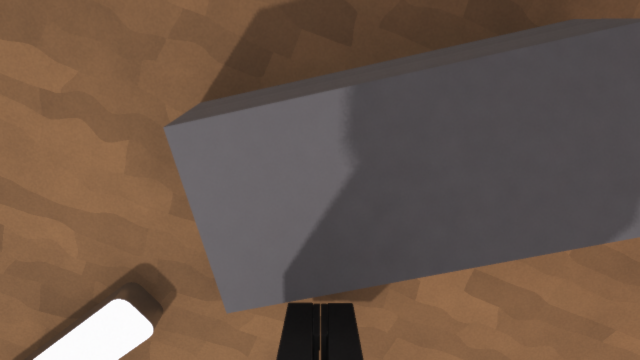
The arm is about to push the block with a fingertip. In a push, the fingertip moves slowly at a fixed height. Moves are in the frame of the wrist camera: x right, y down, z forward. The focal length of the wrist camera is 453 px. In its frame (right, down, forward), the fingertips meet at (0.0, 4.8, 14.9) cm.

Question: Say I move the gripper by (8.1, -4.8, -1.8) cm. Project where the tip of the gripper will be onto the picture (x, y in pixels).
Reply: (599, 179)

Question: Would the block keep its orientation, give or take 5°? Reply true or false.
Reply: false

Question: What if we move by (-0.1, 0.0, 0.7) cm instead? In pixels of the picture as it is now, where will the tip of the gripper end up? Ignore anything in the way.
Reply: (318, 321)
